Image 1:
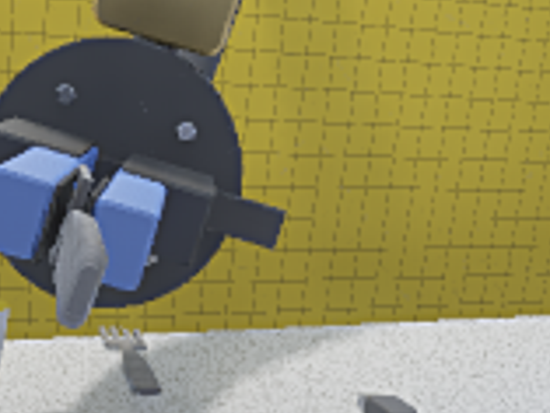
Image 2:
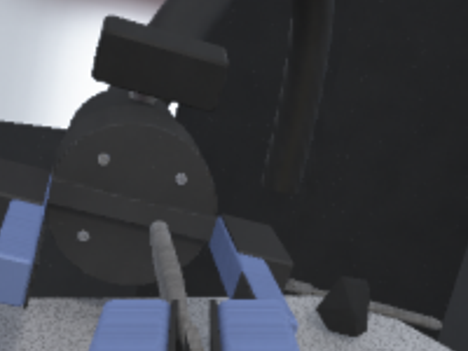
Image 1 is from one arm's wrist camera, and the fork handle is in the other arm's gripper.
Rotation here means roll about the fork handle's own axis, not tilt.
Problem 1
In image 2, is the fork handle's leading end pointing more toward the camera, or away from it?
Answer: away
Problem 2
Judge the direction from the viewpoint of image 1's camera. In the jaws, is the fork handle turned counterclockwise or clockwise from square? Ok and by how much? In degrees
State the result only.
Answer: clockwise, 4 degrees
